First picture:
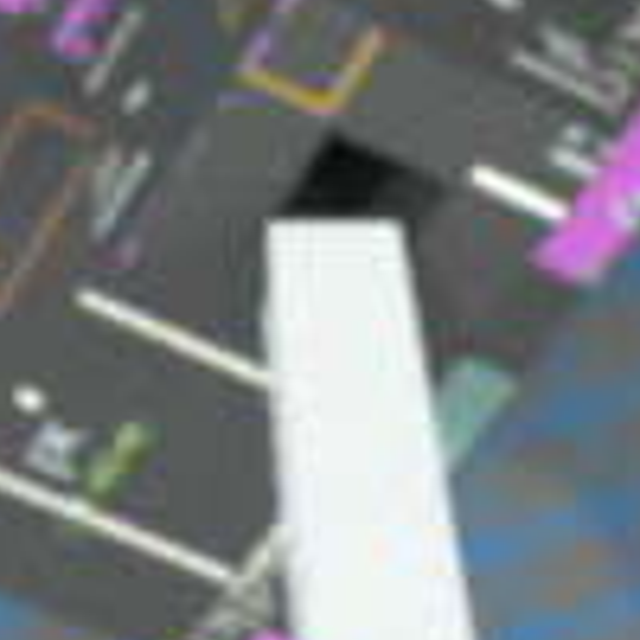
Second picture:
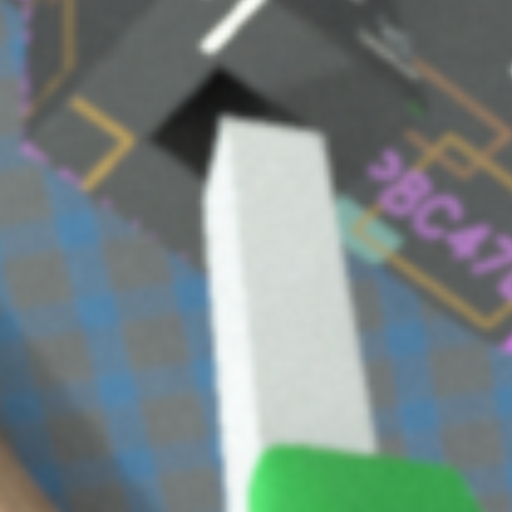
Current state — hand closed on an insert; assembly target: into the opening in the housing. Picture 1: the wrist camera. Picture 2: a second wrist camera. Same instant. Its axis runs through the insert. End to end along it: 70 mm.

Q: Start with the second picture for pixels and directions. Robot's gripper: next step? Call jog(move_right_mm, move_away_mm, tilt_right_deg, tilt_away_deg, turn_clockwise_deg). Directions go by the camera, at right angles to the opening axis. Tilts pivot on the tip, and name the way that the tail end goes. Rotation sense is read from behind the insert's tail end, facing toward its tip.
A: jog(-2.4, -2.5, 1, -1, 29)

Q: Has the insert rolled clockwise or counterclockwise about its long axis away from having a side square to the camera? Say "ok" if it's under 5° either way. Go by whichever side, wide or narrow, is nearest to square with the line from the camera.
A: clockwise
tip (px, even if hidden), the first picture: [330, 275]
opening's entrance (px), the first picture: [355, 216]
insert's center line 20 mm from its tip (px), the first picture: [356, 470]
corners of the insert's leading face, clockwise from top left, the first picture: [277, 228], [387, 228], [382, 322], [274, 322]
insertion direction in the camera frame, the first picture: [-0.01, -0.54, 0.84]
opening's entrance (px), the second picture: [224, 132]
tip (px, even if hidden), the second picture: [262, 164]
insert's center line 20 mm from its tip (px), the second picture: [280, 313]
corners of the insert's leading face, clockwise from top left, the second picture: [230, 122], [312, 135], [293, 205], [212, 192]
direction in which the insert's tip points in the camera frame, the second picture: [0.01, -0.52, 0.85]
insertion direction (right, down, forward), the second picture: [-0.01, -0.51, 0.86]
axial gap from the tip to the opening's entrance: 1.5 mm
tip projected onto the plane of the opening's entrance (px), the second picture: [260, 154]
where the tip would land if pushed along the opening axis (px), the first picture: [328, 262]
